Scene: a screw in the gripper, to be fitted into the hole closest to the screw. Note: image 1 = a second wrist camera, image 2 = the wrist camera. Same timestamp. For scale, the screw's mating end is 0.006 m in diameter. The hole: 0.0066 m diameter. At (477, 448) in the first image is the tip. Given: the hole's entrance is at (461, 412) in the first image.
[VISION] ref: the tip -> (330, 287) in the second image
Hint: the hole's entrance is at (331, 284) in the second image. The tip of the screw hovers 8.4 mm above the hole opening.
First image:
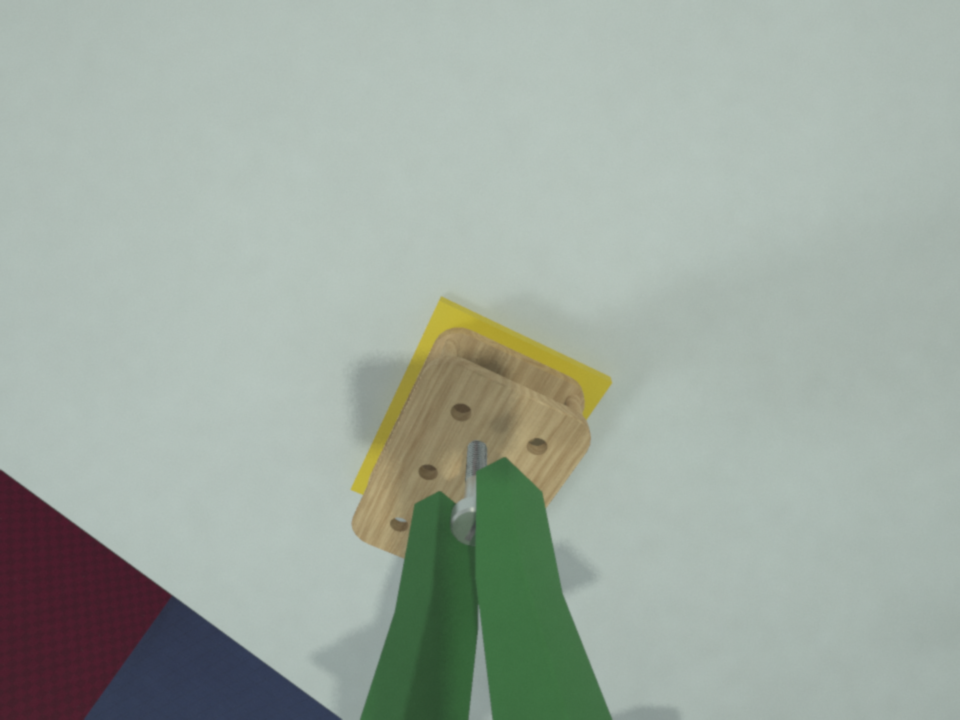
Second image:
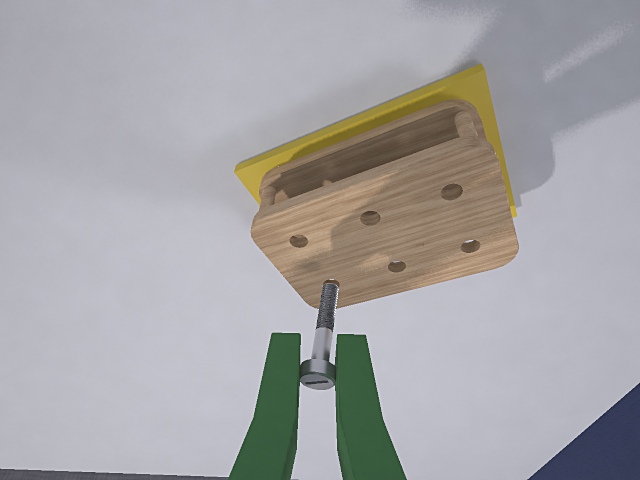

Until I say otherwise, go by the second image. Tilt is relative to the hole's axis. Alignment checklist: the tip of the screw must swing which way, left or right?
left
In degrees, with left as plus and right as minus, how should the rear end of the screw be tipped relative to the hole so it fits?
-6°
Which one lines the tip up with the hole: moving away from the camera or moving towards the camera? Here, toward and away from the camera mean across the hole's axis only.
Away
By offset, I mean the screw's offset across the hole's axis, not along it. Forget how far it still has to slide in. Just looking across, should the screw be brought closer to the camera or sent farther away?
farther away
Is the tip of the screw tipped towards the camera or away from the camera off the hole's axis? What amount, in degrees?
1° towards
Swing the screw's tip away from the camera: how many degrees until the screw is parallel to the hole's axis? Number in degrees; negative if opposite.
1
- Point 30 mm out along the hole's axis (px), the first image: (447, 474)
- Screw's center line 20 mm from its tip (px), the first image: (475, 488)
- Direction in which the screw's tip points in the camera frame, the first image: [0.02, -0.38, 0.92]
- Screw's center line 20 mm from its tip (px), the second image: (323, 336)
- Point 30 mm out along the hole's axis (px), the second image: (329, 355)
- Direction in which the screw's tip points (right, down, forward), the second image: [0.13, -0.72, 0.68]
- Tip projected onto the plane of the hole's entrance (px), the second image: (331, 269)
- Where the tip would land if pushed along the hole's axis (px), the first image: (479, 432)
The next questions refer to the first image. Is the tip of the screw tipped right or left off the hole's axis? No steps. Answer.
Left
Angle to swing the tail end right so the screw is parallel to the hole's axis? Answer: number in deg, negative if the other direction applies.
-3
